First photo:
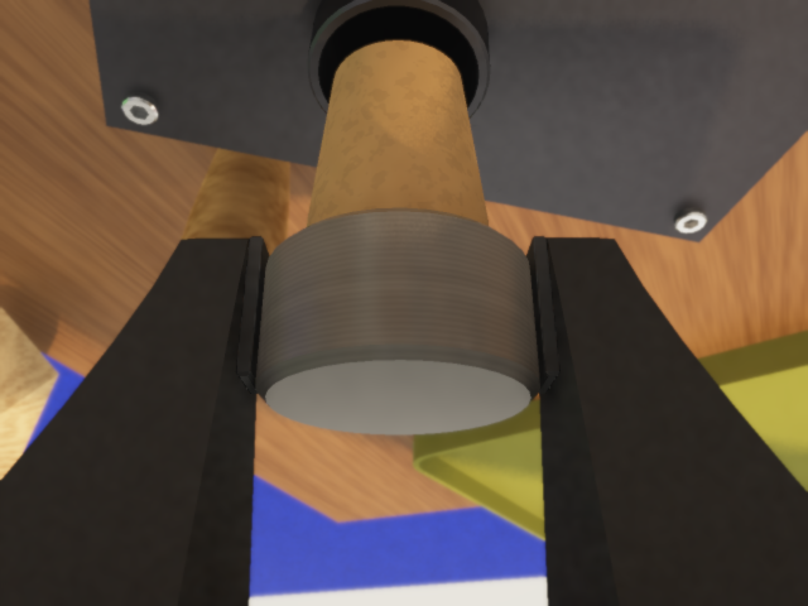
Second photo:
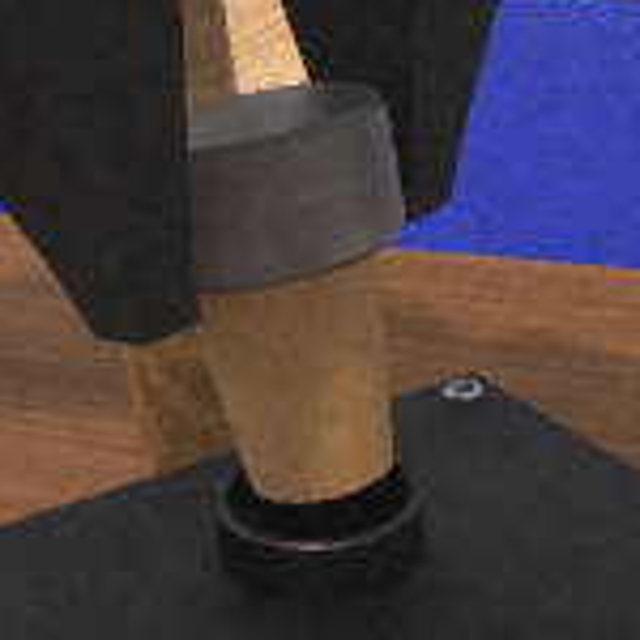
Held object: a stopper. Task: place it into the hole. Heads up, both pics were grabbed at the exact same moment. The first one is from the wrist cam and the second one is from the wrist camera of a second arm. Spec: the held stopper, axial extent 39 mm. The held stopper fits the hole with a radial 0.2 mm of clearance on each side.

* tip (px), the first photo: (397, 88)
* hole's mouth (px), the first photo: (398, 79)
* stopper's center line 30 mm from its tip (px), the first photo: (397, 316)
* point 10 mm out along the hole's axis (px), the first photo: (395, 134)
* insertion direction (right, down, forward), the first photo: [0.04, -0.82, 0.57]
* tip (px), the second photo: (322, 469)
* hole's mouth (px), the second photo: (318, 490)
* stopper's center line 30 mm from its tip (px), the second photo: (265, 202)
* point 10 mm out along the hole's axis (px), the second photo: (313, 408)
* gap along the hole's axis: 3 mm
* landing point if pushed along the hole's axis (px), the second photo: (324, 492)
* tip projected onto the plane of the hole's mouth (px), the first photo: (398, 73)

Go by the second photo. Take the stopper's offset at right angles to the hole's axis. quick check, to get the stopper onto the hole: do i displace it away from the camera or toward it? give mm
away from the camera, 1 mm

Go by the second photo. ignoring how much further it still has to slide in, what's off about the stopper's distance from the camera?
it's too close

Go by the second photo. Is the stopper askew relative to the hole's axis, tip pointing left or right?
right

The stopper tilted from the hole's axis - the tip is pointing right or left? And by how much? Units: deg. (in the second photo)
right, 8°

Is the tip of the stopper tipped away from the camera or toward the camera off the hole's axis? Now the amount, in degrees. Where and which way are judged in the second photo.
toward, 6°

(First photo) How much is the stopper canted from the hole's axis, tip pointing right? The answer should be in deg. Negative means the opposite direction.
-3

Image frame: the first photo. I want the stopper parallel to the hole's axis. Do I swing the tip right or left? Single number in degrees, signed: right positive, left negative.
3
